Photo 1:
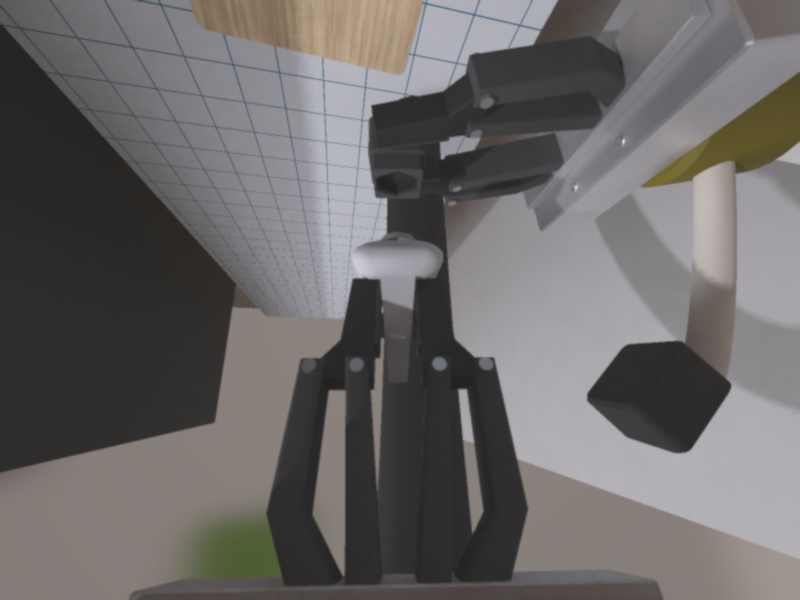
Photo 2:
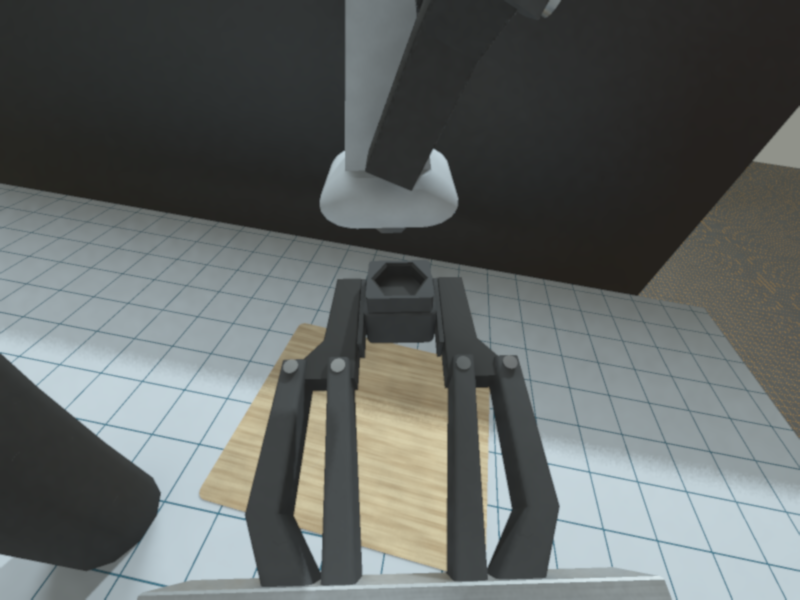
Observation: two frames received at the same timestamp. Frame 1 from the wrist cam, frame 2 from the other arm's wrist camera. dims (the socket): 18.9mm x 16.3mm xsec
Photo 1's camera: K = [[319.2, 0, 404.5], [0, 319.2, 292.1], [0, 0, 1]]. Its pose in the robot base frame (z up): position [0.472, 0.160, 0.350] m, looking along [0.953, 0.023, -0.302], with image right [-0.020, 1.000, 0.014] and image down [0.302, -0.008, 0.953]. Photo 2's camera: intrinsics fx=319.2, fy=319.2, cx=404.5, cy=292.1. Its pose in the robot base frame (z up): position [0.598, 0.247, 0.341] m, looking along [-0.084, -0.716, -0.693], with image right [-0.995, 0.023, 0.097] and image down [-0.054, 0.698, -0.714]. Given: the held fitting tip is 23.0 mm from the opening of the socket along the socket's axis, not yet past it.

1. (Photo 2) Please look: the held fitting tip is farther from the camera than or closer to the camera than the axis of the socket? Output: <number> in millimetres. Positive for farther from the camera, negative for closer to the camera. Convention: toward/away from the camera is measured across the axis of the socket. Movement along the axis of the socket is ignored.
0
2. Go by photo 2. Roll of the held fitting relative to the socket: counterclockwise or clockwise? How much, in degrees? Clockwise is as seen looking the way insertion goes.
0°
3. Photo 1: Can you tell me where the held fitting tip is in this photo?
[397, 236]
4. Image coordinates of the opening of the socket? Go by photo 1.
[397, 184]
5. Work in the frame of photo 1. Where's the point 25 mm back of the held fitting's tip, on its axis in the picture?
[397, 294]
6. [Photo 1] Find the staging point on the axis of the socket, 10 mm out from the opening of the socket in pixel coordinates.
[397, 206]
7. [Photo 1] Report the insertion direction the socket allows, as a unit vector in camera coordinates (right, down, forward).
[-0.01, -0.98, 0.21]
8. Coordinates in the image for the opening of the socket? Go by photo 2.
[399, 278]
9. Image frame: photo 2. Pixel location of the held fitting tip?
[391, 223]
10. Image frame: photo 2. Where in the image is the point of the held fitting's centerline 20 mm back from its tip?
[388, 159]
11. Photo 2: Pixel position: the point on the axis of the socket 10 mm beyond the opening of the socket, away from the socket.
[399, 256]
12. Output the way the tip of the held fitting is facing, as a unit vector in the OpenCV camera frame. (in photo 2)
[0.01, 0.72, 0.69]
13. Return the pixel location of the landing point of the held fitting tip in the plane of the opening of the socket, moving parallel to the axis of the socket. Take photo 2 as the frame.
[393, 278]
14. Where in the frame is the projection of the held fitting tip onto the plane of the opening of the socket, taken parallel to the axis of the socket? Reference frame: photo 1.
[397, 187]
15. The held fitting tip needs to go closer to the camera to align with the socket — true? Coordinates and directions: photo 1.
Yes
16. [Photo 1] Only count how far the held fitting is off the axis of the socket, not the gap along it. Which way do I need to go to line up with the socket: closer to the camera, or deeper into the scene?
Closer to the camera.
